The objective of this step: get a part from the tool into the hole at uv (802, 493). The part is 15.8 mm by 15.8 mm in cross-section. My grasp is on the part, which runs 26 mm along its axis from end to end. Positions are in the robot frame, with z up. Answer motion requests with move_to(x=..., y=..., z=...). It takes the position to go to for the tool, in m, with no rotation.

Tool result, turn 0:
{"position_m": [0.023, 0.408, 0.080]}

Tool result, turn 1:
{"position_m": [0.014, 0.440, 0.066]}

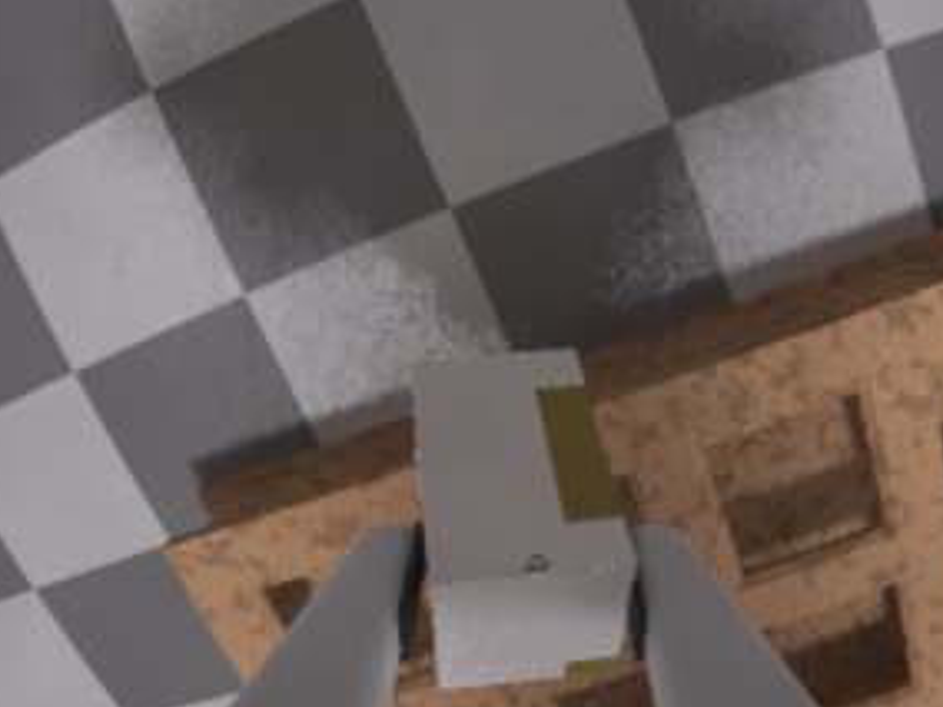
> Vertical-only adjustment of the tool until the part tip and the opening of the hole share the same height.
move_to(x=0.014, y=0.440, z=0.051)
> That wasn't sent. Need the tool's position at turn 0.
[0.023, 0.408, 0.080]
